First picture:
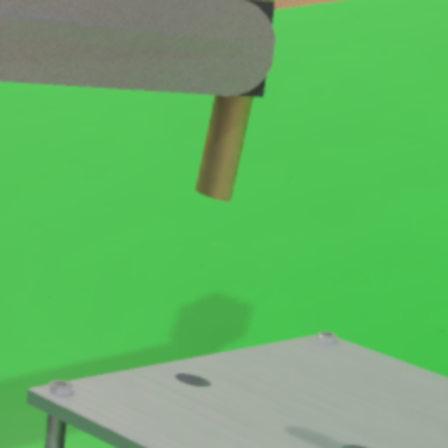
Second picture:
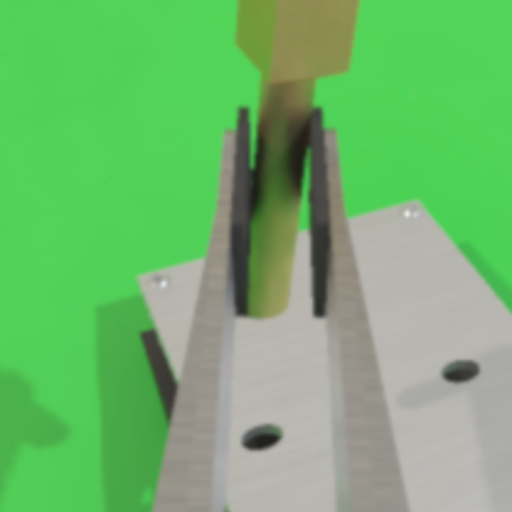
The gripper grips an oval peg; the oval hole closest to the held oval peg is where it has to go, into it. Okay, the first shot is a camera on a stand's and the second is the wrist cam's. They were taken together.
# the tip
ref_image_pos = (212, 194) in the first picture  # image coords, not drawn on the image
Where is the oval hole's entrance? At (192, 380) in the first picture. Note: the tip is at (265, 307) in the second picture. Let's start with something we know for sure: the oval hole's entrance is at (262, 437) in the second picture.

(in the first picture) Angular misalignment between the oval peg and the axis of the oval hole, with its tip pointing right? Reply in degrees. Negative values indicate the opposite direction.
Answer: -5

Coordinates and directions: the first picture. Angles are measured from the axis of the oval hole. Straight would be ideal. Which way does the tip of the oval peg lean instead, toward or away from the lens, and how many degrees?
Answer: Away from the lens, 3°

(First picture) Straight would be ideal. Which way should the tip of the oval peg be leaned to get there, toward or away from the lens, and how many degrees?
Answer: Toward the lens, 3°

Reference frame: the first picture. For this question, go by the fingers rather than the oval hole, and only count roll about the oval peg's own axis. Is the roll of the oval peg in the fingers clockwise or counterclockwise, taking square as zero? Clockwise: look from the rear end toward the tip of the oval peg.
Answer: counterclockwise

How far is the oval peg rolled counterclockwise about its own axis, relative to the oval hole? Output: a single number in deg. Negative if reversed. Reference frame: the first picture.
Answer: 3

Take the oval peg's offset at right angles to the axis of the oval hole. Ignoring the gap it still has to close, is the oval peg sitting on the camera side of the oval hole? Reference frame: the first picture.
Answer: Yes

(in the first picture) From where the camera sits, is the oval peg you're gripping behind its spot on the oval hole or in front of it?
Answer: In front

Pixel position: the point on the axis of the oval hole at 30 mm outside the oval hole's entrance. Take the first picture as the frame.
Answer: (205, 269)

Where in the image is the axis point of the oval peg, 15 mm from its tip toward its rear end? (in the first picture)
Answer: (225, 137)

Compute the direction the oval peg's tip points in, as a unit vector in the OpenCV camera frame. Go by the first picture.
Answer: [-0.22, 0.95, 0.21]

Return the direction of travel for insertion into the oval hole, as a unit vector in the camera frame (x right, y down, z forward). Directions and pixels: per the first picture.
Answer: [-0.13, 0.98, 0.17]

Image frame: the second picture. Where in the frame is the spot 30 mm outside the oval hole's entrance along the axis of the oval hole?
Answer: (260, 361)

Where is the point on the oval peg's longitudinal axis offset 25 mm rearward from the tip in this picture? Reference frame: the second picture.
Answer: (274, 218)

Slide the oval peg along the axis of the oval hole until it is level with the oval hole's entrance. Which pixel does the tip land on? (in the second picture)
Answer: (267, 440)

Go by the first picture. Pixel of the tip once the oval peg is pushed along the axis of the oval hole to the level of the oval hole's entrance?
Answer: (191, 381)

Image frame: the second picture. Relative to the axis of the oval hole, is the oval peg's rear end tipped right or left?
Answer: right

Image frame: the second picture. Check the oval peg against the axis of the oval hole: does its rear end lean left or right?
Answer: right
